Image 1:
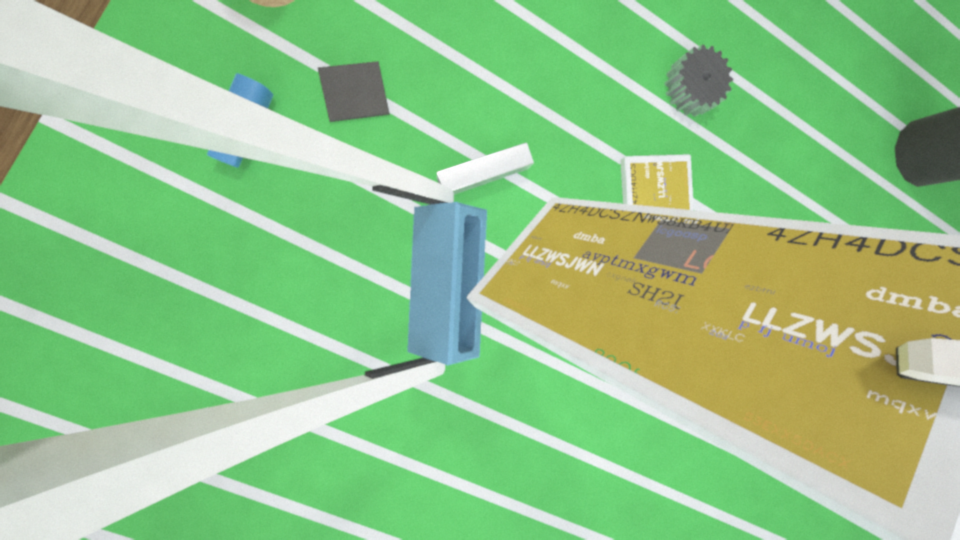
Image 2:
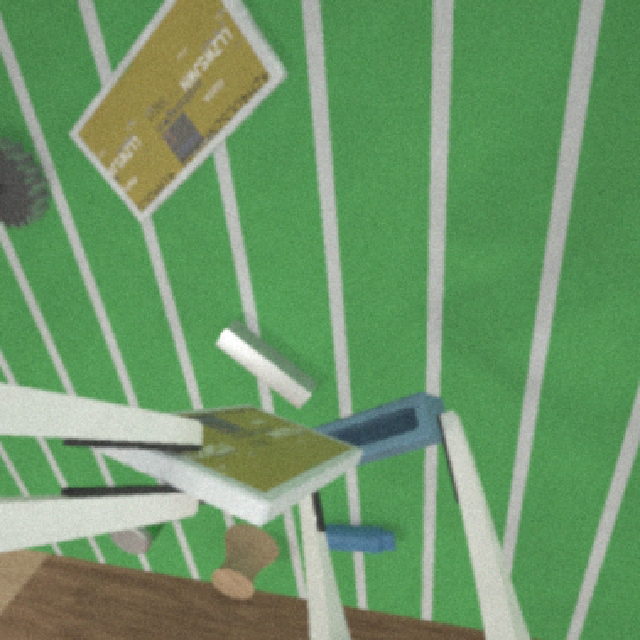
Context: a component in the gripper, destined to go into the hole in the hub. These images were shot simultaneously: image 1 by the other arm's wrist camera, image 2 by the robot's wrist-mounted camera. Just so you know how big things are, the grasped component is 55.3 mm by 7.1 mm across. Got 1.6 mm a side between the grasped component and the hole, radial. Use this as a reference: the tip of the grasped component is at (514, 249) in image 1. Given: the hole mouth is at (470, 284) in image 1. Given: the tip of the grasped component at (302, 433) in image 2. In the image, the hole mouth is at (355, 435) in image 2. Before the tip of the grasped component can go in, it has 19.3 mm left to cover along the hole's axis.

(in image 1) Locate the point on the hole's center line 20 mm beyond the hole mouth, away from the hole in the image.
(507, 288)
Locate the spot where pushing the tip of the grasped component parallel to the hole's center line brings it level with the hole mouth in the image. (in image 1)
(478, 249)
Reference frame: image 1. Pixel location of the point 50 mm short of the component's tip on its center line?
(628, 283)
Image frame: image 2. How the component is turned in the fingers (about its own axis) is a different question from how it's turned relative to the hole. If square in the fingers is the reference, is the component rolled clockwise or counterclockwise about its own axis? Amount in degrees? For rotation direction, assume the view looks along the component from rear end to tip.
clockwise, 18°
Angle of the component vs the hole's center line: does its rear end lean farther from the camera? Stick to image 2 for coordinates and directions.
no
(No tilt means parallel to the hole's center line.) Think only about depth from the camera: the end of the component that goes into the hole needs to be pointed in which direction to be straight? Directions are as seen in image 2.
Toward the camera
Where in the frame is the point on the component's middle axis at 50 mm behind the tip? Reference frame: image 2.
(258, 445)
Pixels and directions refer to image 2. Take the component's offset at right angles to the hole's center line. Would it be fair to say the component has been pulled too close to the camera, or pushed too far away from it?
pushed
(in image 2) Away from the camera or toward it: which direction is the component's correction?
Toward the camera.
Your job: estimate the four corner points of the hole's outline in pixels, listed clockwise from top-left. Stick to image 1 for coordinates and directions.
(465, 213), (481, 217), (474, 350), (458, 354)
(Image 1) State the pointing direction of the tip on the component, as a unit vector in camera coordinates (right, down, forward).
[-0.59, -0.25, 0.77]
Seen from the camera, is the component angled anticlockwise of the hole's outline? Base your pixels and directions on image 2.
No
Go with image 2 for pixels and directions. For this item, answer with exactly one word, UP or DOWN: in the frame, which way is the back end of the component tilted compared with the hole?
DOWN
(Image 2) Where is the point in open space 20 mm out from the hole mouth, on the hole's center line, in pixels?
(333, 432)
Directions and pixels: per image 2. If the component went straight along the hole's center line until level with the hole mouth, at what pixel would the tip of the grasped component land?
(324, 435)
